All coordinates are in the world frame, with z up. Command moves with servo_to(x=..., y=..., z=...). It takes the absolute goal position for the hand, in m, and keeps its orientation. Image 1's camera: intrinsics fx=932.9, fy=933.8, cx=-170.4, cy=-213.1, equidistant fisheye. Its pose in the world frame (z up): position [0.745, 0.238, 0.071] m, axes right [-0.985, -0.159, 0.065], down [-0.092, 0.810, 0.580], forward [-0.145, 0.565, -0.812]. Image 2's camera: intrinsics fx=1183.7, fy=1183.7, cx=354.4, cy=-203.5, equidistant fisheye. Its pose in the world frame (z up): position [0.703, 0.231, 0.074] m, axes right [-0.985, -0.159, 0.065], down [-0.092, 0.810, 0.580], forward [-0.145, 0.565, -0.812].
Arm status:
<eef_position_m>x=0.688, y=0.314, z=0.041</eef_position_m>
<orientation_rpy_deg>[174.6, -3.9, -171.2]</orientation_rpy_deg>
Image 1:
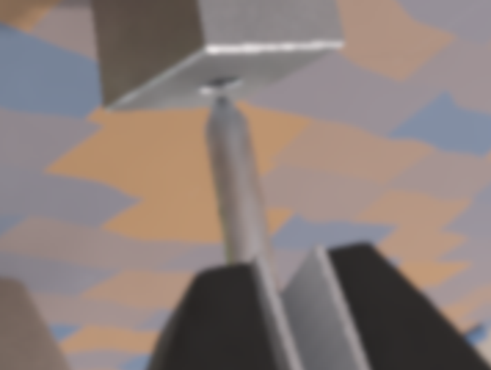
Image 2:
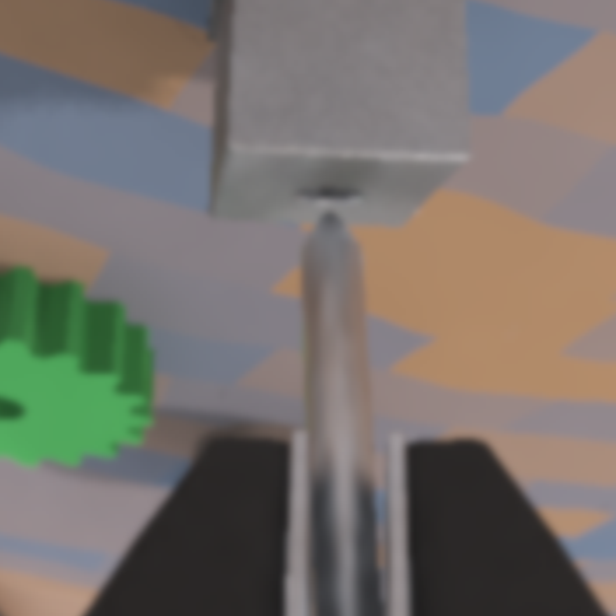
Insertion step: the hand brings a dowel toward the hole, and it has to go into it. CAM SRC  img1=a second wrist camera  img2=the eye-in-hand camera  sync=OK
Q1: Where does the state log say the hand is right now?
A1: x=0.688, y=0.314, z=0.041
